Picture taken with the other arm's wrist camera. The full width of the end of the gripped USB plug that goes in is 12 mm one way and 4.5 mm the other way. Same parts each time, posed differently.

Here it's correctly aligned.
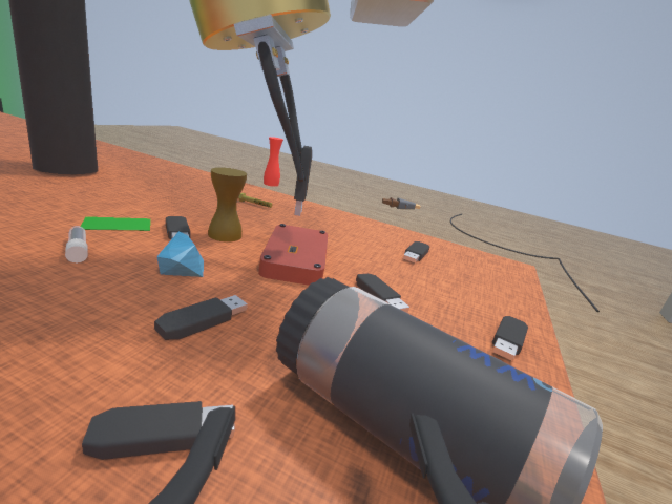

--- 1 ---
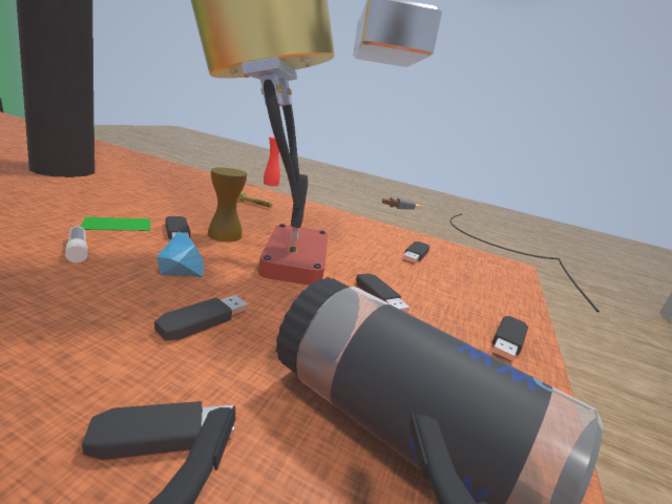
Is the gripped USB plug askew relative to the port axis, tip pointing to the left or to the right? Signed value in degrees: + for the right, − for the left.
0
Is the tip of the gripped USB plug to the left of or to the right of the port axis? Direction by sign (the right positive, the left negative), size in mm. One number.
0.0
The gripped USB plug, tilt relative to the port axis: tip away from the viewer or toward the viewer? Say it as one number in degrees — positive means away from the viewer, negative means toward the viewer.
0
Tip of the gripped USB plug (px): [294, 238]
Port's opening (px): [292, 249]

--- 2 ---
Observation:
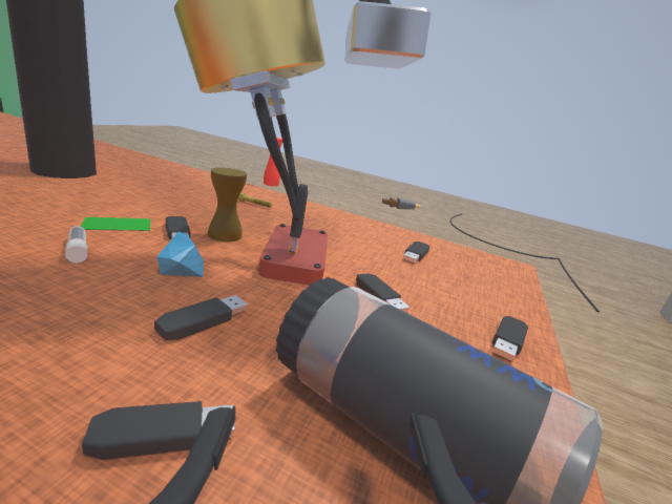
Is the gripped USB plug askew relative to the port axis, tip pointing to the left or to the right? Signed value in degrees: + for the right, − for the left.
0
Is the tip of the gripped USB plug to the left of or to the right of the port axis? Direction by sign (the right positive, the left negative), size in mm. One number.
0.6
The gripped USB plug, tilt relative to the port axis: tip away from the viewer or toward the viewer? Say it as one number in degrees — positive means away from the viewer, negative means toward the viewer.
-1
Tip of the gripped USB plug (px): [293, 248]
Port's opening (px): [292, 249]
